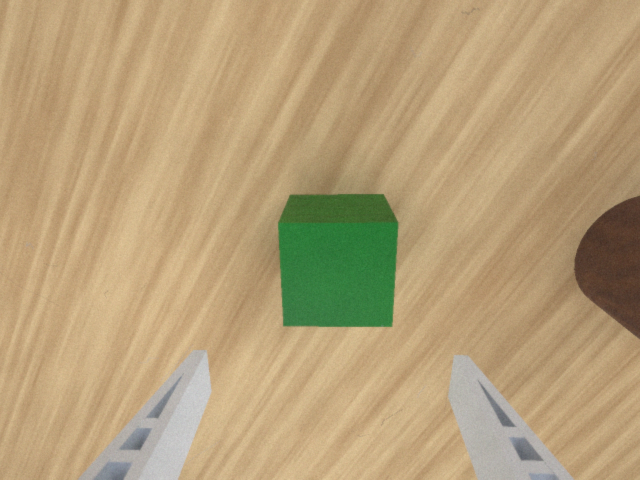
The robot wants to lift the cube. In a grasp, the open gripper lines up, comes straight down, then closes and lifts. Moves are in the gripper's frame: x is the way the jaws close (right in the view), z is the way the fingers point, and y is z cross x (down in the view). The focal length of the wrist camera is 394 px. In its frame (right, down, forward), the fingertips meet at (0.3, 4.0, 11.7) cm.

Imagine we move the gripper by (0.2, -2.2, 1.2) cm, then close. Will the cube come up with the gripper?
No

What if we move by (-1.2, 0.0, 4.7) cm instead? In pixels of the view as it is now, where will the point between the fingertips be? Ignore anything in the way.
(300, 297)
